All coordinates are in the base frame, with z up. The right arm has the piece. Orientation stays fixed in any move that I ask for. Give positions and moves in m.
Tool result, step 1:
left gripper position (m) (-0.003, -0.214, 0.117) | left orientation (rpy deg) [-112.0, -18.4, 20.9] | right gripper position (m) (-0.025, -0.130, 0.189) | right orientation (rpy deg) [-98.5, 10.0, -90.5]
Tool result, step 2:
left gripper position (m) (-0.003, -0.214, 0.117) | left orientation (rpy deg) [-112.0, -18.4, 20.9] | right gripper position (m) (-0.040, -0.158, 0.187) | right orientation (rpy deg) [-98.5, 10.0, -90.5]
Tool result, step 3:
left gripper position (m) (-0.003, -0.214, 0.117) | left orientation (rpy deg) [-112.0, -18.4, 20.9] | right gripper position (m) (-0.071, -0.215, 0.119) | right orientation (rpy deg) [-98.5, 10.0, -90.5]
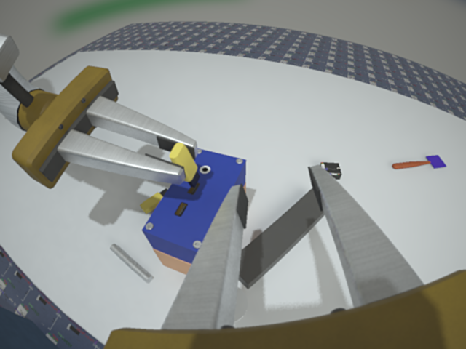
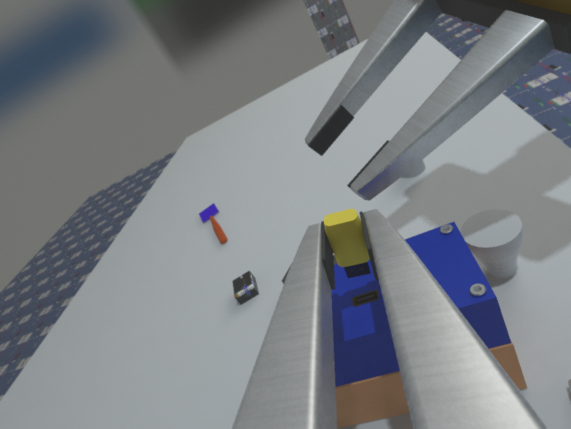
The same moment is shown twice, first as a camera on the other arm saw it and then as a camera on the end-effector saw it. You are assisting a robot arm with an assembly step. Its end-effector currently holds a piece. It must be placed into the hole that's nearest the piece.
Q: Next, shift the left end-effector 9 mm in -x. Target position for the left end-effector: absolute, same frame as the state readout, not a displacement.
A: (-0.012, -0.214, 0.117)

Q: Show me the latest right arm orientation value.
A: [-98.5, 10.0, -90.5]

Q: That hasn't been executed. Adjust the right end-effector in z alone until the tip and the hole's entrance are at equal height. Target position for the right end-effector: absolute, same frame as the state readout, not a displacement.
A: (-0.071, -0.215, 0.105)

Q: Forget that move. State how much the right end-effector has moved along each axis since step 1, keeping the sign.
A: (-0.046, -0.085, -0.070)
